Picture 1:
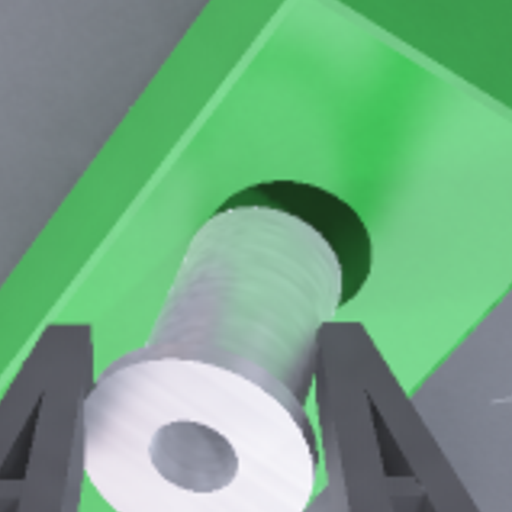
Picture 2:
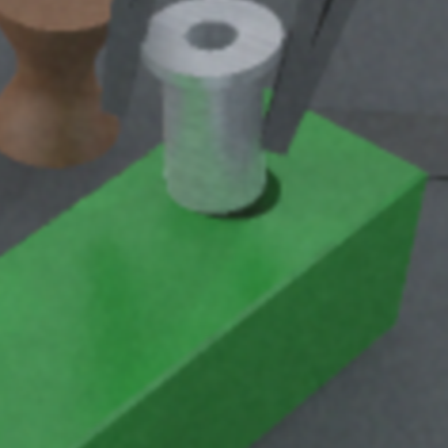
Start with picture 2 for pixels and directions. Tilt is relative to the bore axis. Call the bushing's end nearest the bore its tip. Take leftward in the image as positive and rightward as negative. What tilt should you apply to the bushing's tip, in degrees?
7°
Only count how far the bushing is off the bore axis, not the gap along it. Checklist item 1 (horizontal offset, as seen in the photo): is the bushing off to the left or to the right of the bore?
Left
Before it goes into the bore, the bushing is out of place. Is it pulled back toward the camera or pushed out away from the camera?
Pulled back
